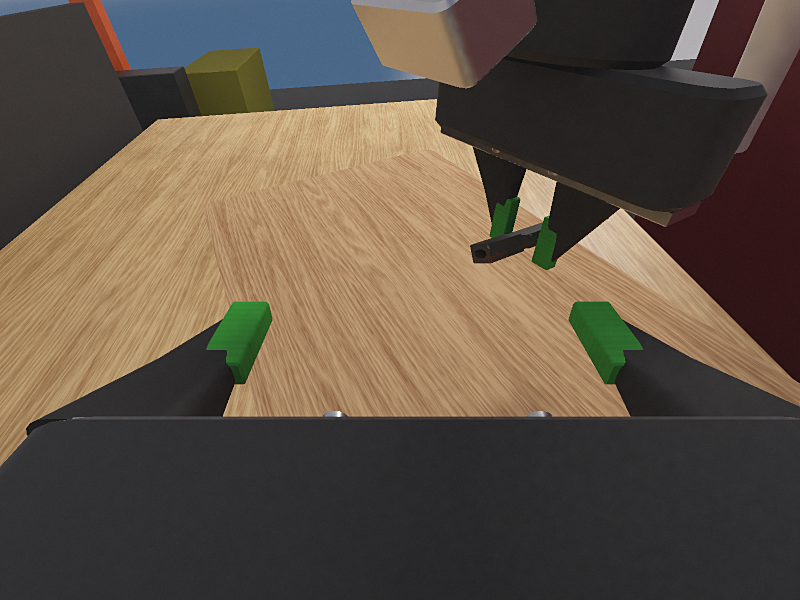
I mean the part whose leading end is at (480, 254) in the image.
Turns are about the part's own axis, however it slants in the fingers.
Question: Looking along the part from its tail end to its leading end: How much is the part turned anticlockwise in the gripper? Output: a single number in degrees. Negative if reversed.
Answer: -29
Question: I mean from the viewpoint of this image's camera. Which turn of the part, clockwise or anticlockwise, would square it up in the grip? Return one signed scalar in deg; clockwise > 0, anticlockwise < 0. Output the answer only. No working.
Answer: 29
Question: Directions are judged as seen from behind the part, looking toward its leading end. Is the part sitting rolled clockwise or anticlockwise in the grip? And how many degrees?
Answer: clockwise, 29°
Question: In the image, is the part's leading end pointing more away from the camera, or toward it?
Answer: toward
